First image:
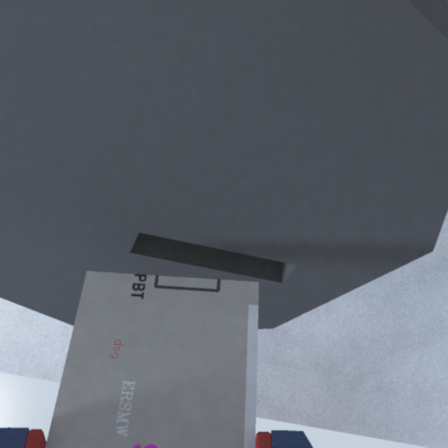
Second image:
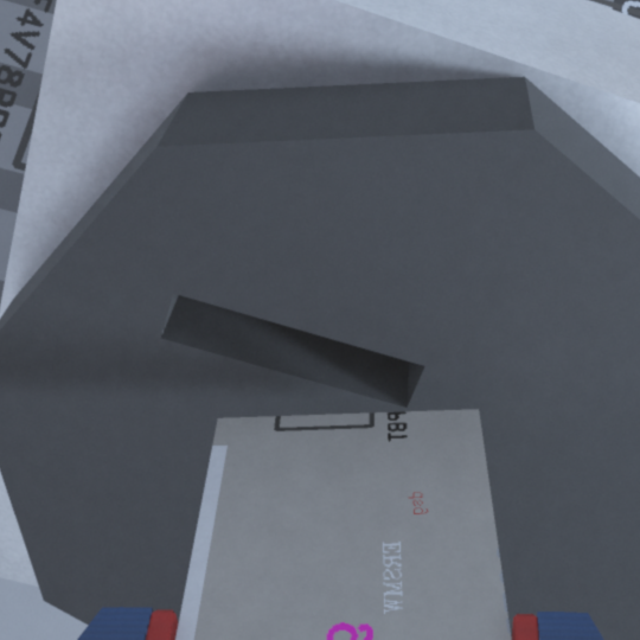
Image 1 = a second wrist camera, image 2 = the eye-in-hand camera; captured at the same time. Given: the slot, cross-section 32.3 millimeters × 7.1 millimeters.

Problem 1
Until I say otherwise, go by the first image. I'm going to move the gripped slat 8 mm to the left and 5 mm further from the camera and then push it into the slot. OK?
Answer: Not yet. That move goes the wrong way. Tilt the gripped slat's rear end 4° to the right, pivoting on its leading end. Roll it 19° clockwise, as seen from its rear end. Move the gripped slat 8 mm to the right and 5 mm further from the camera. Then guide it straight in.
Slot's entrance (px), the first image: [214, 259]
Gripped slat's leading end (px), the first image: [172, 283]
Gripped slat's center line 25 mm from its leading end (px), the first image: [155, 423]
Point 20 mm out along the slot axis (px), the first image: [214, 355]
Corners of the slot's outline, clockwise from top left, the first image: [139, 232], [297, 265], [282, 283], [129, 252]
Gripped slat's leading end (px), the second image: [349, 430]
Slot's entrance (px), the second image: [293, 352]
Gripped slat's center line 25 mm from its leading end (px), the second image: [345, 606]
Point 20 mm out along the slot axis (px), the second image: [269, 466]
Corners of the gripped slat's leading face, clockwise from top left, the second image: [218, 417], [478, 408], [477, 443], [222, 452]
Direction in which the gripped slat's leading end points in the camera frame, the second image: [-0.05, -0.48, 0.88]
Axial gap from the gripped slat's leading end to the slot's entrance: 9 mm
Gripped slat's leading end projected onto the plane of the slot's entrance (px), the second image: [355, 384]
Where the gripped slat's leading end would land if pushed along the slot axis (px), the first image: [174, 244]
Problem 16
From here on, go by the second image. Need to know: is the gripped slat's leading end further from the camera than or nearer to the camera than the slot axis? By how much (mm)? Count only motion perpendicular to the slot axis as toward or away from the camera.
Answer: Further, 4 mm
